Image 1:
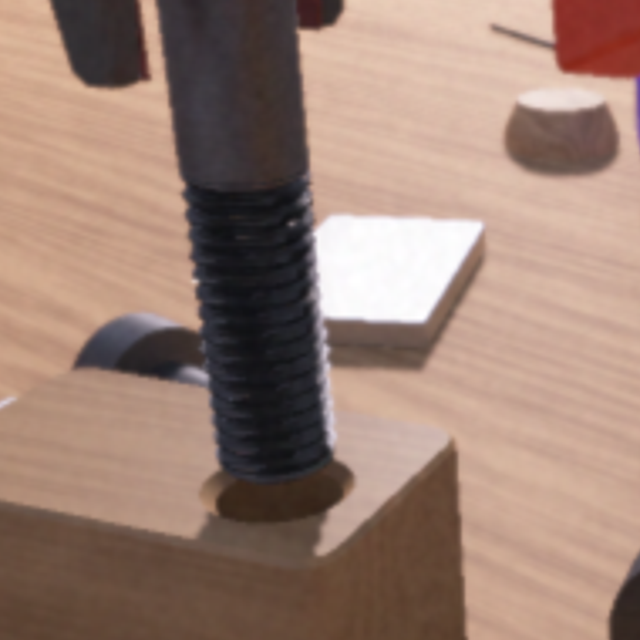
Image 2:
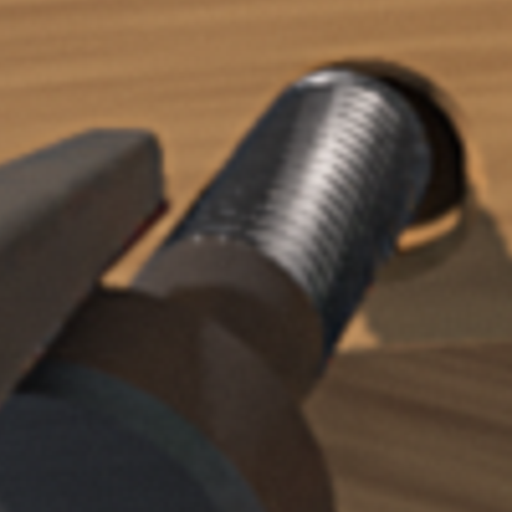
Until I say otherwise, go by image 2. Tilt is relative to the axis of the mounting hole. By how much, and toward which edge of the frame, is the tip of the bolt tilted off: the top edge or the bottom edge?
2° toward the top edge

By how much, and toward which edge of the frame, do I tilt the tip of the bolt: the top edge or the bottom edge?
2° toward the bottom edge

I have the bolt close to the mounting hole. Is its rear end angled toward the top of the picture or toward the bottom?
Bottom

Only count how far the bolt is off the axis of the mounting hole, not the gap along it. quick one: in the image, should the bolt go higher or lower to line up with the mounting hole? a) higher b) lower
b

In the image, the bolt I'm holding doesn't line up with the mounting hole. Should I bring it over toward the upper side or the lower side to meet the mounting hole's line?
lower

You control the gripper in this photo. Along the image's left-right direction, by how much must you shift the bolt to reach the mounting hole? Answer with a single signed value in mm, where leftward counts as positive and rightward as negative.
-1 mm

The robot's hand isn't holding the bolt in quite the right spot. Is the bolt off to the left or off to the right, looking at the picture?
It's off to the left.

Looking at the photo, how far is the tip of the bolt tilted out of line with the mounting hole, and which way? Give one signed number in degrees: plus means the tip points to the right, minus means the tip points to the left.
-2°
